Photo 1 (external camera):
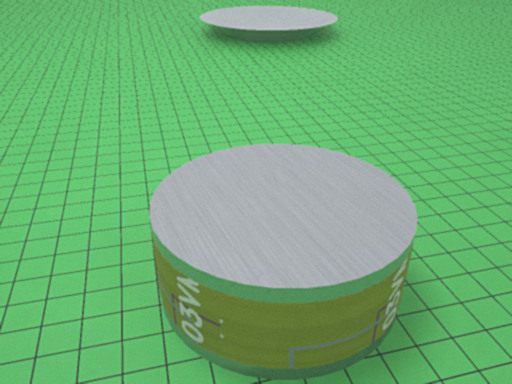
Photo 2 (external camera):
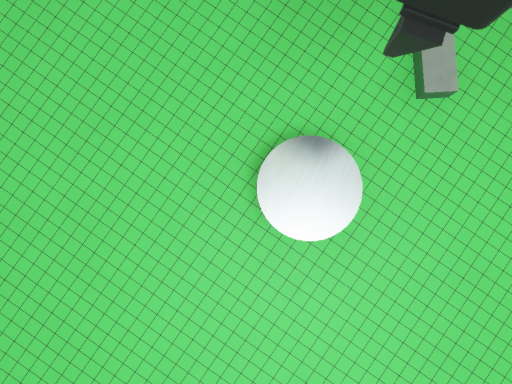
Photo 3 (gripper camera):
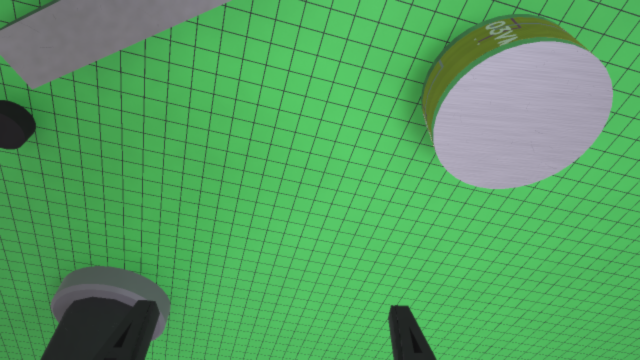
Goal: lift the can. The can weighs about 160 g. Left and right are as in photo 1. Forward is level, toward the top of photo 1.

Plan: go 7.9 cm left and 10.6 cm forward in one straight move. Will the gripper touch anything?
No.
